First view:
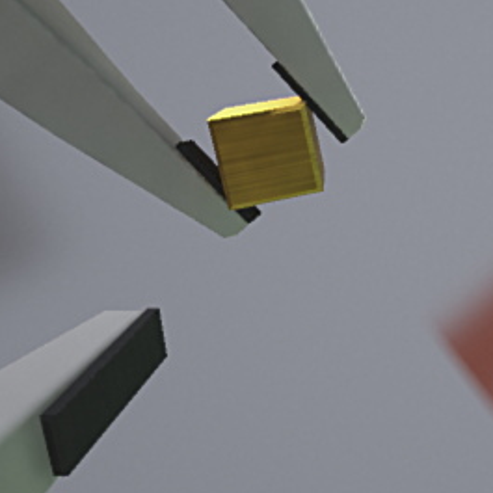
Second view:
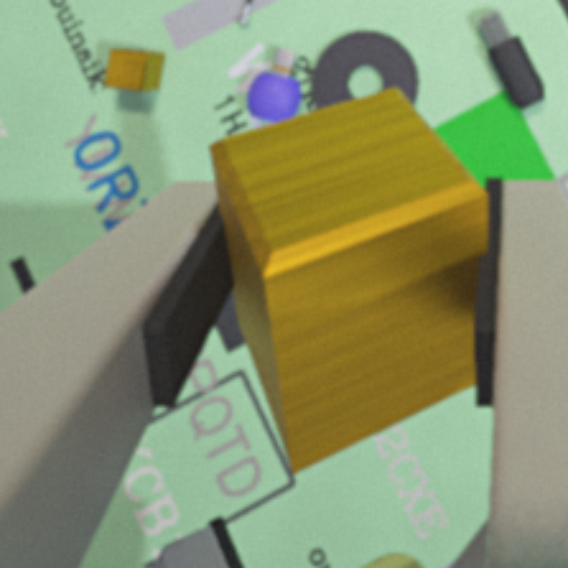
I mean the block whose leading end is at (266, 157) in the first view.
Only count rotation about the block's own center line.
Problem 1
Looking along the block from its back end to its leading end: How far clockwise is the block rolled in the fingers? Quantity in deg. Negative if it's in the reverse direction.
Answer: -31

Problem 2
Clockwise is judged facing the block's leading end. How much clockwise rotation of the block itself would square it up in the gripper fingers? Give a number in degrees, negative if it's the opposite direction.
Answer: -31

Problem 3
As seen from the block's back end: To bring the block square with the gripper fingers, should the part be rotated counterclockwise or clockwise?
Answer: clockwise
